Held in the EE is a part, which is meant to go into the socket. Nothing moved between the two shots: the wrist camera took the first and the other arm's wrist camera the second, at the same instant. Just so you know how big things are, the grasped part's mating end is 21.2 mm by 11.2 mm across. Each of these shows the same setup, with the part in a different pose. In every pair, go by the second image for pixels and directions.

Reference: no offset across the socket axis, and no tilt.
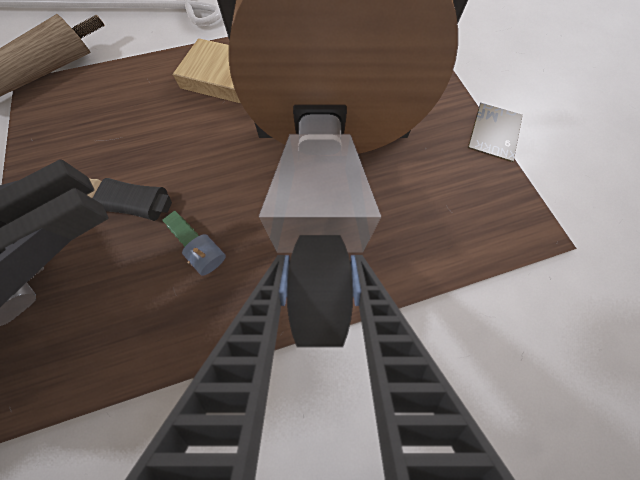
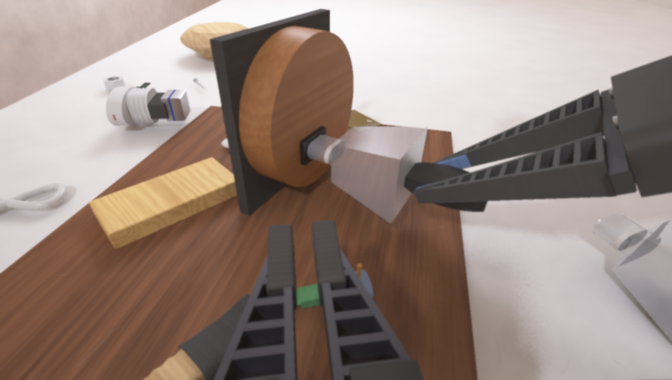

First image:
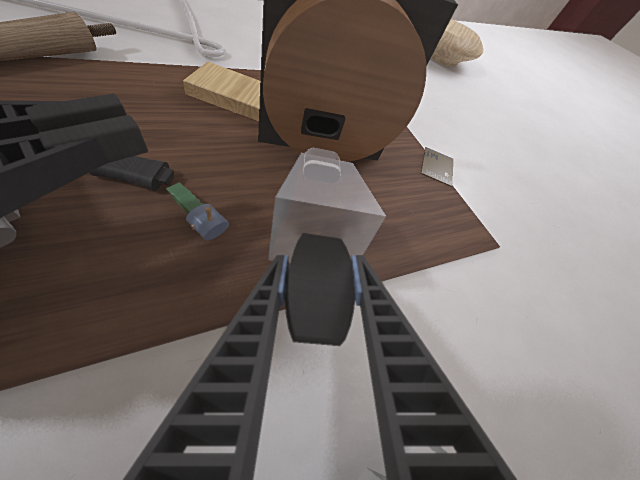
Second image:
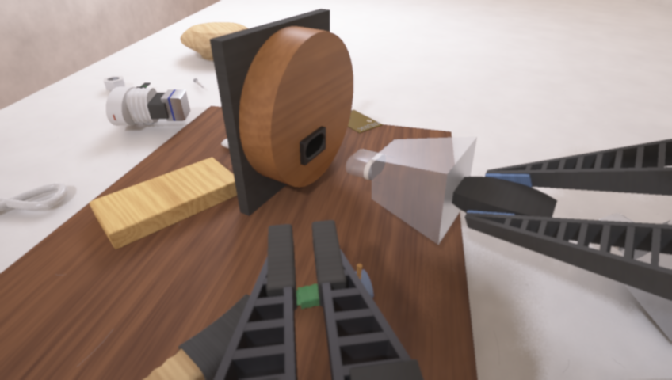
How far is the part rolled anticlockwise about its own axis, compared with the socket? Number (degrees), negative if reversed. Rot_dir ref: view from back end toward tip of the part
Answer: 0
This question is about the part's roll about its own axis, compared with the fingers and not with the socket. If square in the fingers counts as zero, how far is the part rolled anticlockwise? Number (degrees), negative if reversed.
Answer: -12
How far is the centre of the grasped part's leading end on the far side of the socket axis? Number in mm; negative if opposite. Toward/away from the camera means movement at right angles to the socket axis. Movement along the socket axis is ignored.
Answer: -0.8
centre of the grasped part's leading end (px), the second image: (354,161)
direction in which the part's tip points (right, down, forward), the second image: [-0.82, -0.27, 0.50]

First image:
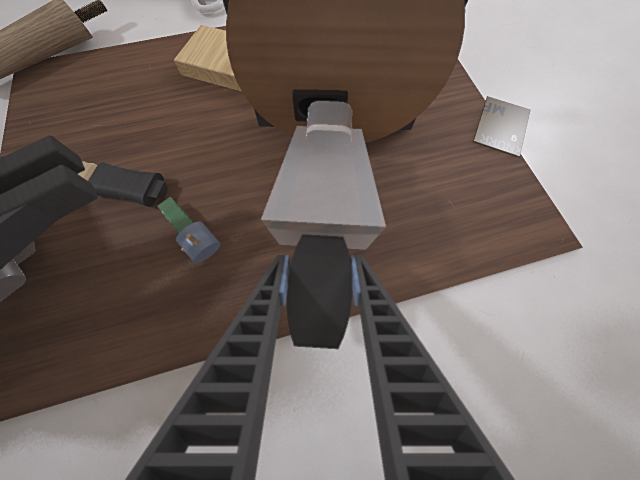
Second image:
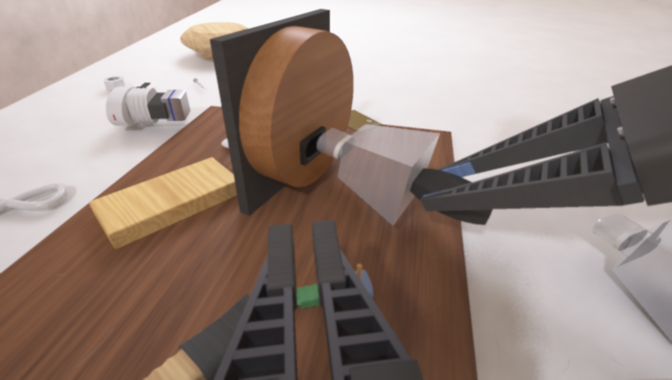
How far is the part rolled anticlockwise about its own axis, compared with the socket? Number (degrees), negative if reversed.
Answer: 0
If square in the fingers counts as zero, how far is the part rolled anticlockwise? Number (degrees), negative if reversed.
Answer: 0
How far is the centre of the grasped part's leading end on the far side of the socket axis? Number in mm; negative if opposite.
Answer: 2.2
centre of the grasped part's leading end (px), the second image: (325,138)
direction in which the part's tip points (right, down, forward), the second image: [-0.85, -0.42, 0.33]
